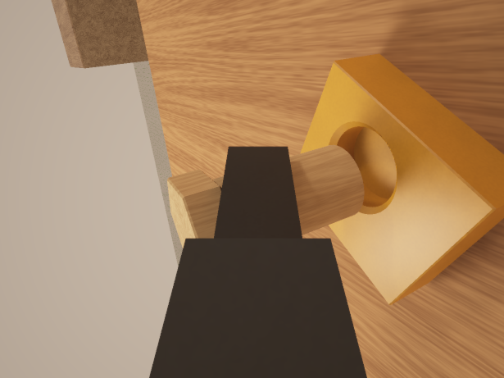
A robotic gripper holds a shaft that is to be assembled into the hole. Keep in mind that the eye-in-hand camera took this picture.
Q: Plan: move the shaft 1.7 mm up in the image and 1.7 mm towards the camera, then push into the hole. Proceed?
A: No. That move goes the wrong way. Swing the shaft's tail end 5° towards the camera, pivoting on its tip. Move the shaft 1.7 mm up in the image and 1.7 mm away from the camera. Then guide it straight in.

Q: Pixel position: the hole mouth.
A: [358, 169]

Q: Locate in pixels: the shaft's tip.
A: [338, 181]

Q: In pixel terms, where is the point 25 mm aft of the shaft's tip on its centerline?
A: [271, 204]

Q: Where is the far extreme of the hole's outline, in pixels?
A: [333, 177]

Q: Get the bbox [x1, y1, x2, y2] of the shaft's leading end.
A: [317, 145, 363, 216]

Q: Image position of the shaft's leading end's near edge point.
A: [360, 173]

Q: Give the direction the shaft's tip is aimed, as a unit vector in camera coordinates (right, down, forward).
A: [0.89, -0.29, 0.36]

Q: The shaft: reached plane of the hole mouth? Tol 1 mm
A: No

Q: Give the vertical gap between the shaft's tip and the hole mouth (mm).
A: 10.9

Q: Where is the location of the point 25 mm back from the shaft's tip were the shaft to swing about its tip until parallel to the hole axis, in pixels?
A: [274, 203]

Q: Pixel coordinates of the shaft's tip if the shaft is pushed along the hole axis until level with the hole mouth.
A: [363, 172]
